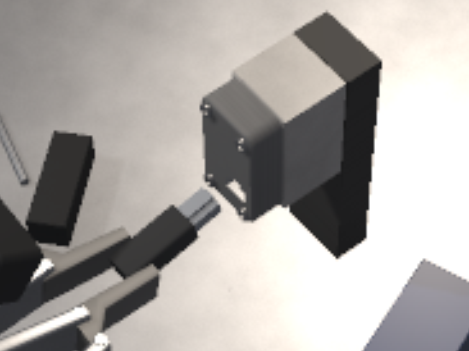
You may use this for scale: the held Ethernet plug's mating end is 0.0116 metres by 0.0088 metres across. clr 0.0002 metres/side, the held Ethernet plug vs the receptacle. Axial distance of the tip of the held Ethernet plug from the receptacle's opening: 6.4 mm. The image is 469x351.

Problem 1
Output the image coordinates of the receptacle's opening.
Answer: (235, 189)

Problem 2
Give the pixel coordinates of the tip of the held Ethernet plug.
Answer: (211, 199)

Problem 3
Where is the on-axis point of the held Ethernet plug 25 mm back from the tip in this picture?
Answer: (167, 235)

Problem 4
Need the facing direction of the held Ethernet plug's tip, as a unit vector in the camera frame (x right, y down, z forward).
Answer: [0.75, -0.62, 0.24]

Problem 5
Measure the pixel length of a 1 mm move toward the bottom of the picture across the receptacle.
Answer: 2.4

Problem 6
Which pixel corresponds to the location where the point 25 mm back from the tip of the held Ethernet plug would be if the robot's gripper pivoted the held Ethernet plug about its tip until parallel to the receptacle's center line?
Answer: (165, 229)

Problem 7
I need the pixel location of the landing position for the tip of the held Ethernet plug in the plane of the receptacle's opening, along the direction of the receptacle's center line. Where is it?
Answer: (223, 191)

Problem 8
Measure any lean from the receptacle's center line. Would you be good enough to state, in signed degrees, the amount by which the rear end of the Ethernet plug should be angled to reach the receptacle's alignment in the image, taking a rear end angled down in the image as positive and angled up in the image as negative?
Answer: -6°

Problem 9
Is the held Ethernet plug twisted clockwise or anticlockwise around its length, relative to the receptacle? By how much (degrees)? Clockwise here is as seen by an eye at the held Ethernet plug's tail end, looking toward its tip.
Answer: Hard to tell from this view: somewhere between 18° clockwise and 27° anticlockwise. I'd look again from closer, or from another side.

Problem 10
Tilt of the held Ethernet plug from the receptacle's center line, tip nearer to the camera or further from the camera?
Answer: nearer

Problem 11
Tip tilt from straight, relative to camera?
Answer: 7° toward the camera.

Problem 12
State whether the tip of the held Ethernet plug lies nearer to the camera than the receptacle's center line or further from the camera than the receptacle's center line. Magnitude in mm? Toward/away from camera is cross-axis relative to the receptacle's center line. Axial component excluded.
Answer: Hard to tell from this view: probably between 10.0 mm further and 23.0 mm further. I'd look again from closer, or from another side.
